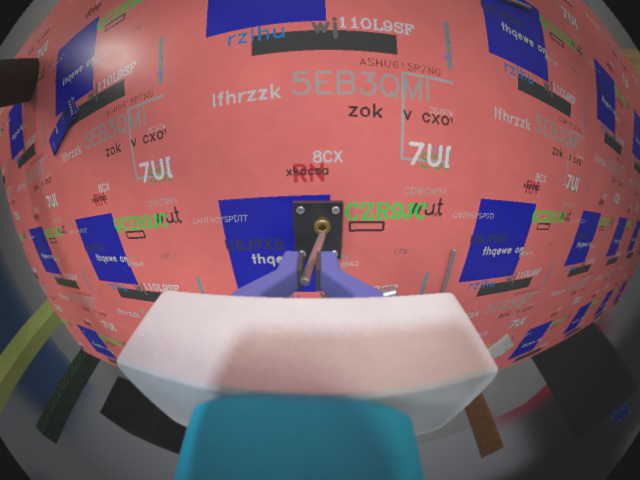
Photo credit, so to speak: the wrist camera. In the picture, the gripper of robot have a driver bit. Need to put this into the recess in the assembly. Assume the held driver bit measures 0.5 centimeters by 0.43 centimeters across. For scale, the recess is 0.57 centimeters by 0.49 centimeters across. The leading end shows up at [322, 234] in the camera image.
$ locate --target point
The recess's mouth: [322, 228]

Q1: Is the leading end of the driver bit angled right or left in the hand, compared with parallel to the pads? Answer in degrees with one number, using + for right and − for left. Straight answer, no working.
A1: +10
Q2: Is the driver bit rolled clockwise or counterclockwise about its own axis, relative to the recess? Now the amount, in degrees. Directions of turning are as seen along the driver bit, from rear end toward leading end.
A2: Unclear from this view: somewhere between 32° clockwise and 5° counterclockwise. A closer look or another angle would help.
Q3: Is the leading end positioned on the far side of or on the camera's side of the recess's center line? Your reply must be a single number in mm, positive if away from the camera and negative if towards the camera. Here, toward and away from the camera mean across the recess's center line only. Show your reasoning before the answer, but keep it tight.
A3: Leading end at [322, 234], recess at [322, 228]
Gap along the axis ≈ 6.7 mm
Pushed straight in, it lands at [322, 230]
Its miss has a component of 2.6 px away from the camera
Scale that way ≈ 1.29 px/mm
Offset = 2.6 / 1.29 = 2.0 mm
Final answer: +2.0
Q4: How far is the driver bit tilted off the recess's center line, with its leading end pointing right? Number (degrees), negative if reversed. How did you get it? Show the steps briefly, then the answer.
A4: Leading end at [322, 234]
50 mm back along its center line: [306, 277]
If it were straight, that would be at [324, 278]
The difference has a component of 18.1 px left
At about 2.01 px/mm, that's 18.1 / 2.01 = 9.0 mm
Its rear end leans asin(9.0 / 50) = 10° that way, so its leading end points right
Final answer: +10
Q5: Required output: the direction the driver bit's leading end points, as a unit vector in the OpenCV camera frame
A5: [0.18, -0.46, 0.87]
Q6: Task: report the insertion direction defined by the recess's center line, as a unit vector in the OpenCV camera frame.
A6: [0.00, -0.46, 0.89]
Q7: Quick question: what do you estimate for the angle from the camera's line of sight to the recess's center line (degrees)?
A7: 24
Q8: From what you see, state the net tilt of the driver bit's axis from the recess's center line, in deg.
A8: 10
